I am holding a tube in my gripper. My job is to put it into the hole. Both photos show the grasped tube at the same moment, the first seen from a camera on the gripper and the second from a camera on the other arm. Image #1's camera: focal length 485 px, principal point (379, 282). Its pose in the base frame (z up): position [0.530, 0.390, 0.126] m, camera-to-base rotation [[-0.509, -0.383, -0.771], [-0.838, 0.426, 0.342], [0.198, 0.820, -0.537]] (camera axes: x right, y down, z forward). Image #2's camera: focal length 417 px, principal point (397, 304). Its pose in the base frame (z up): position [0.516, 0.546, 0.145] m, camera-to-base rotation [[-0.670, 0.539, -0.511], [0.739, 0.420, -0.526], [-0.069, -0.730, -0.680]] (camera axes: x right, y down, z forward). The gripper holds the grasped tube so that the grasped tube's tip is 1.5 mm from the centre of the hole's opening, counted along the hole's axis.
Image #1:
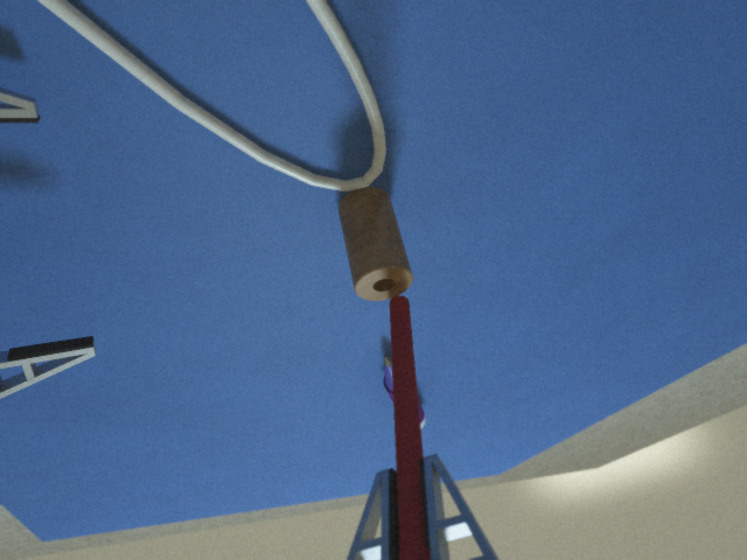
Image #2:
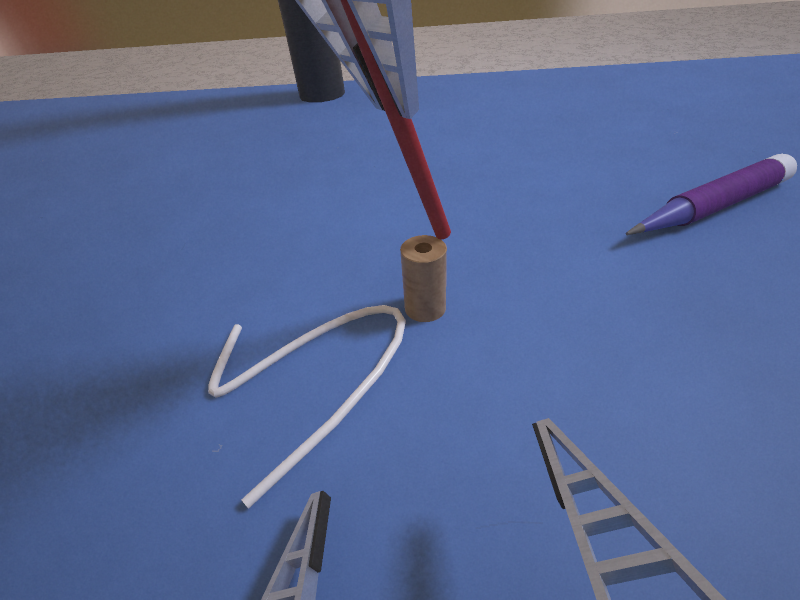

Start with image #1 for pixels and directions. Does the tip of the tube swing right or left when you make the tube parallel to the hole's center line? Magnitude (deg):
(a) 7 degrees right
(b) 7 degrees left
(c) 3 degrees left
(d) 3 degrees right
b
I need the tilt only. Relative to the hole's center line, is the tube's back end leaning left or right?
Left
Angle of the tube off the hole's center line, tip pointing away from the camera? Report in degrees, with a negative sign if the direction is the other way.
21
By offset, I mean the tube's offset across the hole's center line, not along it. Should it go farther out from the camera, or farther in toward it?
Farther in toward the camera, 12.1 mm.
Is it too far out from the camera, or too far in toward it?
Too far out from the camera, 12.1 mm.
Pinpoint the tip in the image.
(399, 303)
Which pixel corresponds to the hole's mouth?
(384, 285)
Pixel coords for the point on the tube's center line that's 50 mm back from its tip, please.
(406, 417)
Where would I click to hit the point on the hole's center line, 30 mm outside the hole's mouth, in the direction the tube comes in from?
(403, 364)
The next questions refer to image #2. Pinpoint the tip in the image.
(443, 233)
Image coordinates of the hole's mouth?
(423, 247)
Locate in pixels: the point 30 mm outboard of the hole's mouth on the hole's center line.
(421, 185)
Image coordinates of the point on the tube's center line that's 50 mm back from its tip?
(410, 146)
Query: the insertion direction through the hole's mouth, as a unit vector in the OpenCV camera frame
[0.07, 0.73, 0.68]
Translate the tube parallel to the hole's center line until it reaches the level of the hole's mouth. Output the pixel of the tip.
(443, 235)
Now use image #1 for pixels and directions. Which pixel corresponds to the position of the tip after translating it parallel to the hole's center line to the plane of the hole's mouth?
(398, 299)
